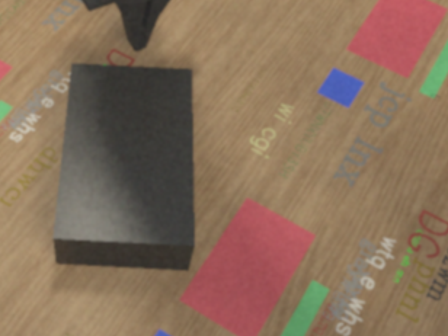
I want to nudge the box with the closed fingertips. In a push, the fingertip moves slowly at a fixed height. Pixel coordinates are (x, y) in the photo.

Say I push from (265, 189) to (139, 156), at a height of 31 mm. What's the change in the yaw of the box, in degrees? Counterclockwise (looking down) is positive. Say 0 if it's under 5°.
0
